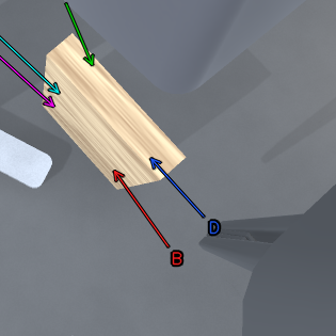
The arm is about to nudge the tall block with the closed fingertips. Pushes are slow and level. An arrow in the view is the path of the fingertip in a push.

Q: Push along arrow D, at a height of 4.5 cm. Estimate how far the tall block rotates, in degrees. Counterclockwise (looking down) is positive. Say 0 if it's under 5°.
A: 0
